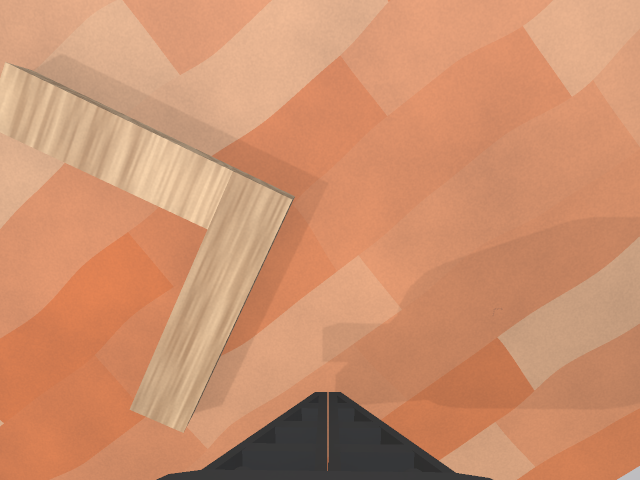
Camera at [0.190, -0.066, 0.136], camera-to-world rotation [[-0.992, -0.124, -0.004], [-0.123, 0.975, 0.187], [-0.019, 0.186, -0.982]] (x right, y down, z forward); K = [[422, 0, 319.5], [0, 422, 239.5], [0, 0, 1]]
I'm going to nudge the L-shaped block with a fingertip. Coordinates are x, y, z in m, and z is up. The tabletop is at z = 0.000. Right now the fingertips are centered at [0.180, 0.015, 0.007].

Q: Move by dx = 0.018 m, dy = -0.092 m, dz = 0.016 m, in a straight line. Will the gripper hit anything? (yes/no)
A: no
